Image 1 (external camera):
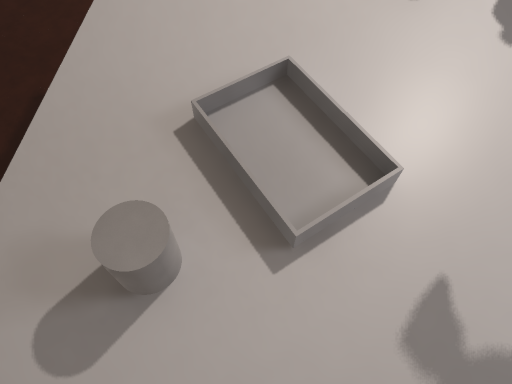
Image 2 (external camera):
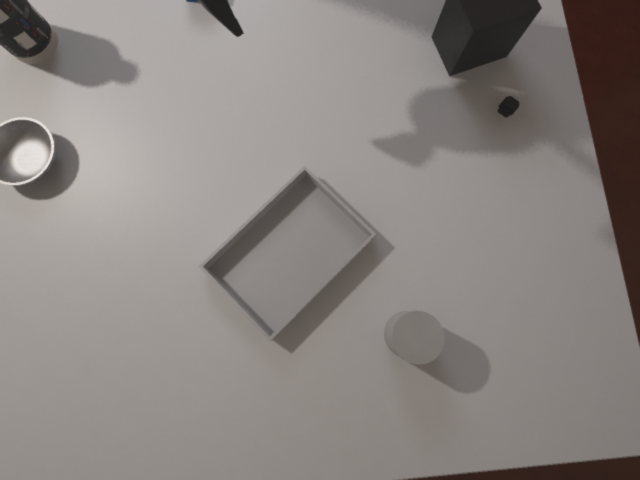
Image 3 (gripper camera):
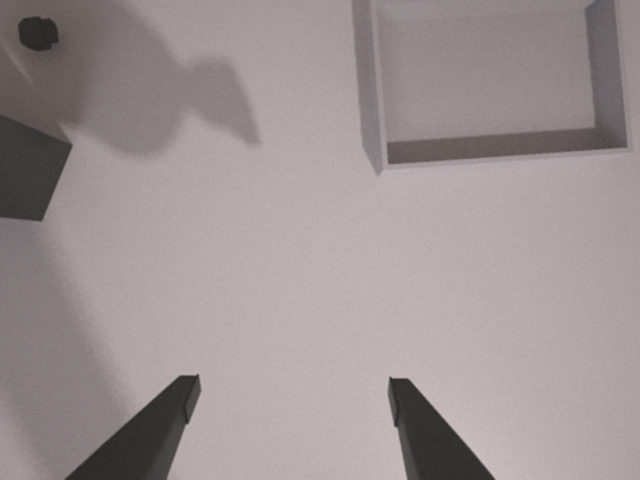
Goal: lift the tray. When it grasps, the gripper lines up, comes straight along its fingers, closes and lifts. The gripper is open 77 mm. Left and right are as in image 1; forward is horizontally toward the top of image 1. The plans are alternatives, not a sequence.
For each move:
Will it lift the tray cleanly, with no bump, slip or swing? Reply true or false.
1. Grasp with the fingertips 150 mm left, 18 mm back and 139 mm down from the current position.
true
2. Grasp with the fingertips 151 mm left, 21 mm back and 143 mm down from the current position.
true
